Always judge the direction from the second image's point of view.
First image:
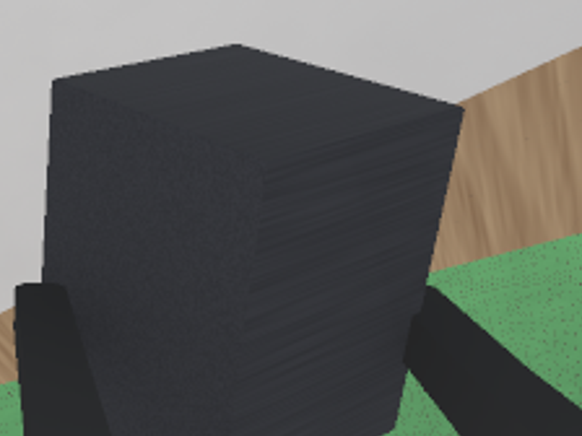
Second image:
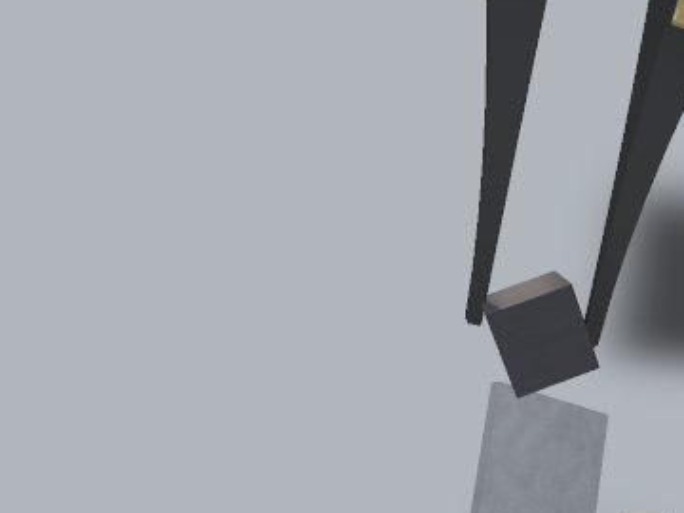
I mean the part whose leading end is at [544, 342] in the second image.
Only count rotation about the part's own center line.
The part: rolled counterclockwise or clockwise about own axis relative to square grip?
counterclockwise

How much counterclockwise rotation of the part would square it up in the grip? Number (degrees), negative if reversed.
-32
